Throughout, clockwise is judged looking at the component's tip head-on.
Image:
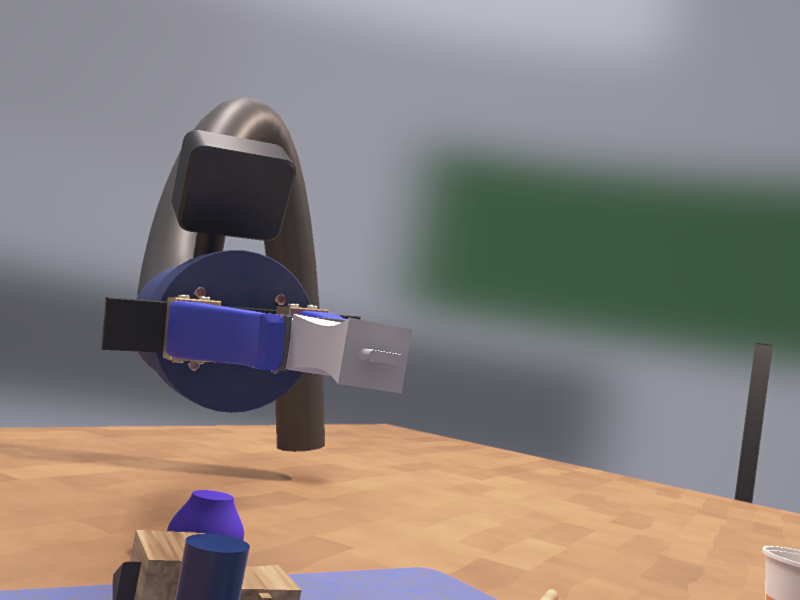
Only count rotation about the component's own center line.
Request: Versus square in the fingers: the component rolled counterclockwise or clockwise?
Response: clockwise
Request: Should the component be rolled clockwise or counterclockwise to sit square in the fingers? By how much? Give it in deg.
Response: counterclockwise, 6°
